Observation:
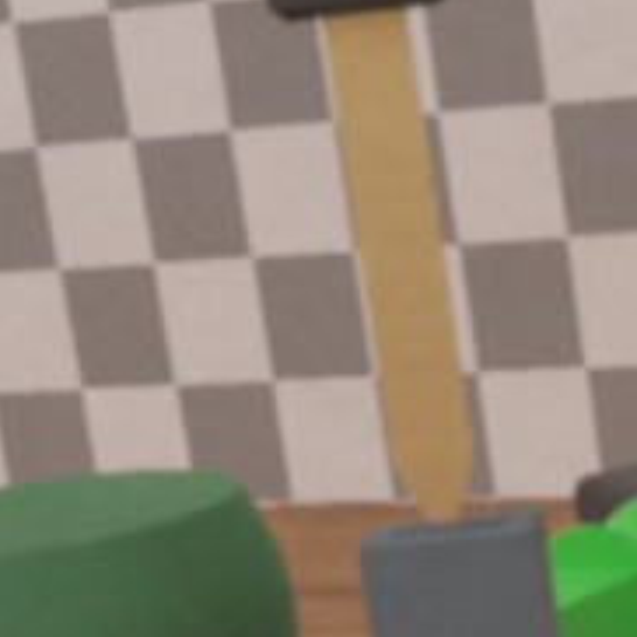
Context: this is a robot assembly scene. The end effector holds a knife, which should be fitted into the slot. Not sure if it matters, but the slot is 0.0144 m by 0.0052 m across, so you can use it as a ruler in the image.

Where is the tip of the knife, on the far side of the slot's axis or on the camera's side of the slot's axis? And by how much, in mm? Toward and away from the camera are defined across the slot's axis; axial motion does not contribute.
Hard to tell from this view: somewhere between 12.0 mm to the camera's side and 0.0 mm. I'd look again from closer, or from another side.
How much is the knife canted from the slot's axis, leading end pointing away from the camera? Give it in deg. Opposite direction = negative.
0
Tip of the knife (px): [443, 520]
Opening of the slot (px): [450, 526]
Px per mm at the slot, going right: 7.4
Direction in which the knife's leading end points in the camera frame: [0.12, 0.94, 0.31]
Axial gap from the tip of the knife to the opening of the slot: 1.7 mm
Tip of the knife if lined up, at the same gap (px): [448, 514]
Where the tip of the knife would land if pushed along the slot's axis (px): [445, 532]
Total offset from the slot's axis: 4.1 mm
